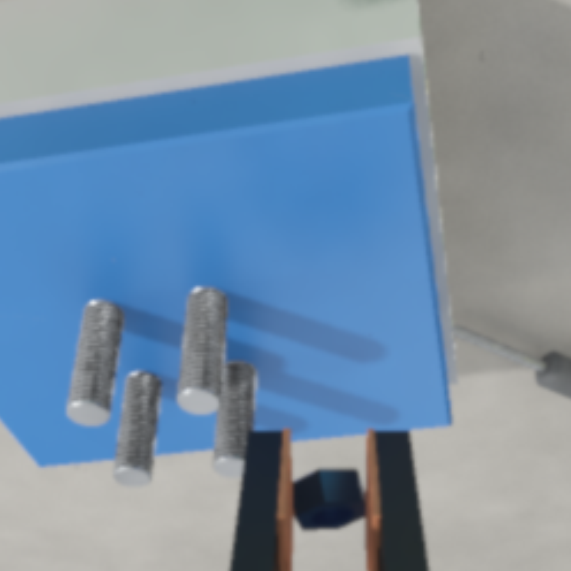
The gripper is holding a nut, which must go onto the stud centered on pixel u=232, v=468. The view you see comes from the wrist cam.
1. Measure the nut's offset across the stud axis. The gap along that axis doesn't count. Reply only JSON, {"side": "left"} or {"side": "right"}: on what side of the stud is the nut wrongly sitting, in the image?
{"side": "right"}
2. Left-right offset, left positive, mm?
-18.0 mm
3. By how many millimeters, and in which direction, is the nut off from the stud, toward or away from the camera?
10.7 mm toward the camera
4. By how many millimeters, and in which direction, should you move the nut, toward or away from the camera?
10.7 mm away from the camera
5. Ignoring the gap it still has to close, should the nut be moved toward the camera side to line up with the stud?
No
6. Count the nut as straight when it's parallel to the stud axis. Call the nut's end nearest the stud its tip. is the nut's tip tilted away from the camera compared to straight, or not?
no
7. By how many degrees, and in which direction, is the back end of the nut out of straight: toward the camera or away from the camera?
7°, away from the camera
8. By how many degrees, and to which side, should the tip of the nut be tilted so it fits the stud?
10° to the right
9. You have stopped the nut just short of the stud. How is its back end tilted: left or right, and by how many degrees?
Right, 10°
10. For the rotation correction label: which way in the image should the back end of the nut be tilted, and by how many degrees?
Left, 10°
